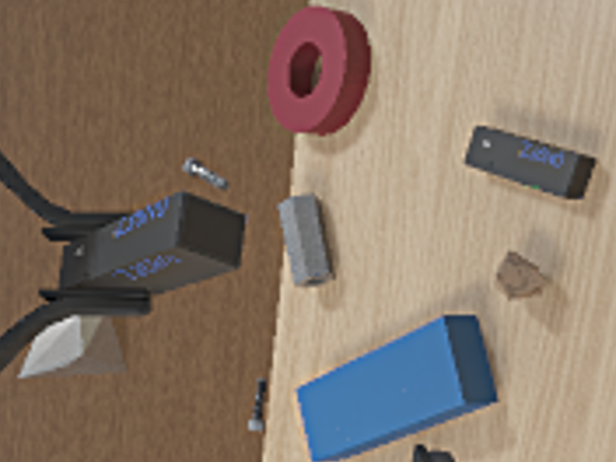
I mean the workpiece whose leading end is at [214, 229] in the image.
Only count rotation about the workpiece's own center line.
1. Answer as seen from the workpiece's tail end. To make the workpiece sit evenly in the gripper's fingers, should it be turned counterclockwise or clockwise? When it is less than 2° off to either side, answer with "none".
Clockwise

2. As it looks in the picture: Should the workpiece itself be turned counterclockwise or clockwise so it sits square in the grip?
Counterclockwise
